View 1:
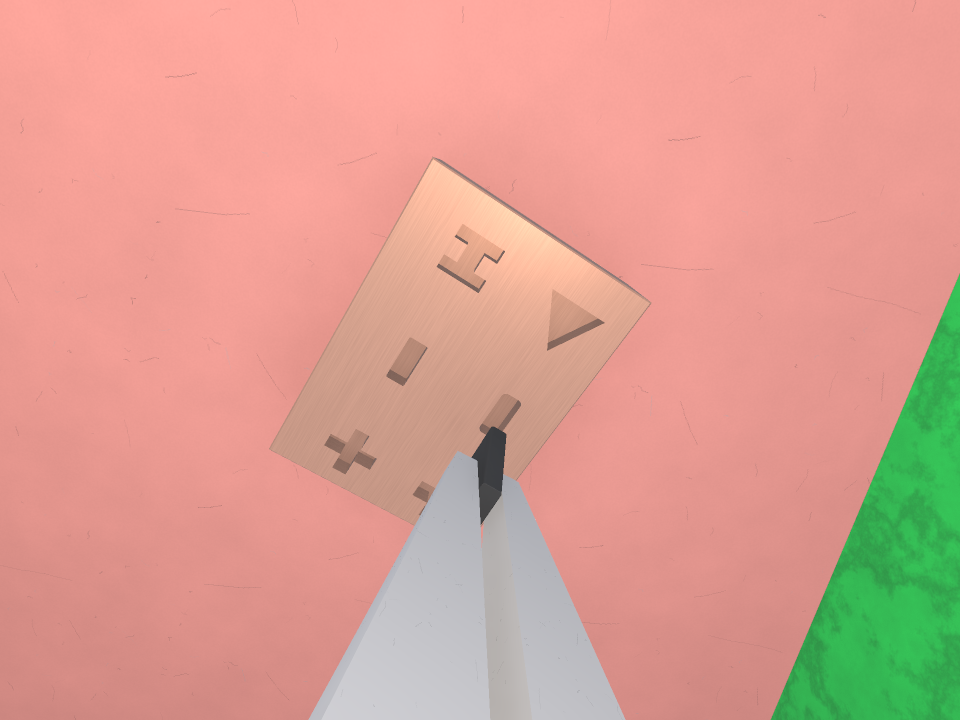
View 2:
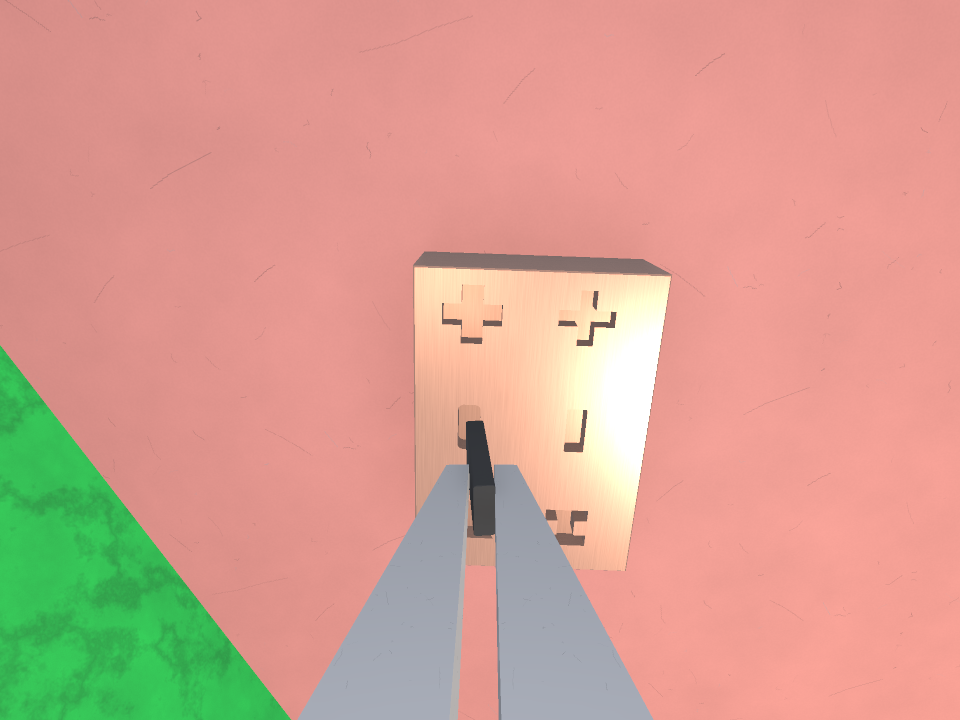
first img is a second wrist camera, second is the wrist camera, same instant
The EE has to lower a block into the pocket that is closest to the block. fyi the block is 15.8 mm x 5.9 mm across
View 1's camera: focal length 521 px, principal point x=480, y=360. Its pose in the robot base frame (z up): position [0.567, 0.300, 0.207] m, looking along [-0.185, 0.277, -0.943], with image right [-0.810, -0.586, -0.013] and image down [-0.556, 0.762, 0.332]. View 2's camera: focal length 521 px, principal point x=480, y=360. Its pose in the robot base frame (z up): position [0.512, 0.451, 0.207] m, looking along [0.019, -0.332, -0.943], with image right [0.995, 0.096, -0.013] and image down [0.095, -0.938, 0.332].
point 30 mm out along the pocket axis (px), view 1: x=502, y=458
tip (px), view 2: x=474, y=442

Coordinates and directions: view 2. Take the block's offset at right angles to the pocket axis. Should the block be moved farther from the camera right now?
Yes

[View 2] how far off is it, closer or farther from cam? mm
closer, 4.5 mm
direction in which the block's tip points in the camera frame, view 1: [0.08, -0.28, 0.96]
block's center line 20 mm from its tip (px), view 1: x=482, y=478

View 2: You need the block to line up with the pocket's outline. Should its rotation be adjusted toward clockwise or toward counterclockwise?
It should be adjusted toward clockwise.

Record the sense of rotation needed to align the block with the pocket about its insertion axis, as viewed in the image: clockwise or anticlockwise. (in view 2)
clockwise

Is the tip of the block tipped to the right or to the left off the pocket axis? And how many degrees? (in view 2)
5.2° left

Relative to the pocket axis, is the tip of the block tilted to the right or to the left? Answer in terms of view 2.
left
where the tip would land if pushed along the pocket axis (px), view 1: x=487, y=422
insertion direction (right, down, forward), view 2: [0.01, -0.33, 0.94]
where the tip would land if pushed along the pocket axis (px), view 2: x=476, y=416
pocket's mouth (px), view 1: x=500, y=416
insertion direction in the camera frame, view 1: [0.01, -0.33, 0.94]
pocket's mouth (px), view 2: x=468, y=427
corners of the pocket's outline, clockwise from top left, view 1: x=504, y=391, x=523, y=403, x=495, y=440, x=477, y=429
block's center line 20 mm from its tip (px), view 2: x=479, y=475
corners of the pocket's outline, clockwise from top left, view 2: x=458, y=404, x=480, y=405, x=479, y=449, x=457, y=448

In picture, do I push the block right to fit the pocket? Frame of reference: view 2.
No

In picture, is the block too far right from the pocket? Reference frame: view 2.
Yes

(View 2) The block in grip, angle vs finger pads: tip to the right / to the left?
left
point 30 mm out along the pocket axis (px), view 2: x=465, y=470
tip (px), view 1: x=487, y=448

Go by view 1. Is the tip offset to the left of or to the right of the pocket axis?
left

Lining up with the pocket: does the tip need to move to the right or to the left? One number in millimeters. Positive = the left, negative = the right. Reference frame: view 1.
-4.6
